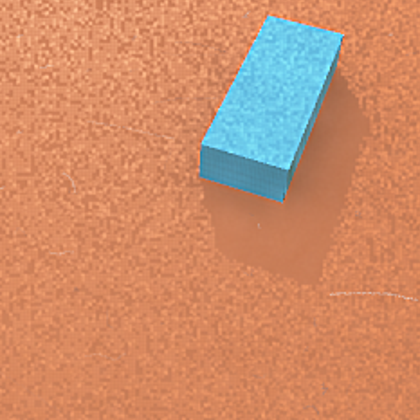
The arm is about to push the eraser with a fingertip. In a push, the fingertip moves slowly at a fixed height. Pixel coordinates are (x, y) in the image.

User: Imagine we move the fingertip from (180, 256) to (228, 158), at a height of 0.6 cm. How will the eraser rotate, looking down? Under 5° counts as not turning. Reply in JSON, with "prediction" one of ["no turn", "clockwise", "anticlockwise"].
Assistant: {"prediction": "no turn"}
